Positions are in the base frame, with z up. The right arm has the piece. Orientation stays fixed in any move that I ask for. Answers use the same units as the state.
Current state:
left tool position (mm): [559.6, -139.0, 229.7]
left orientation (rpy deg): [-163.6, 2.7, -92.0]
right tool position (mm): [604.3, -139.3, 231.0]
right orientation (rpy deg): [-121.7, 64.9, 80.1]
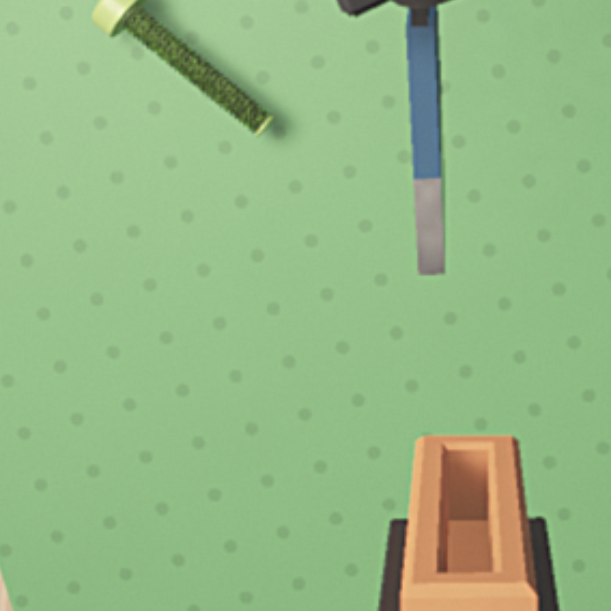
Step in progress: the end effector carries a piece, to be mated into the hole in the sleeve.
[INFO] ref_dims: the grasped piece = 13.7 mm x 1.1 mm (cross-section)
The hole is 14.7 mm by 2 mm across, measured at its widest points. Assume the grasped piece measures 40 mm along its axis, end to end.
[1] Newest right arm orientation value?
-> [-121.7, 64.9, 80.1]
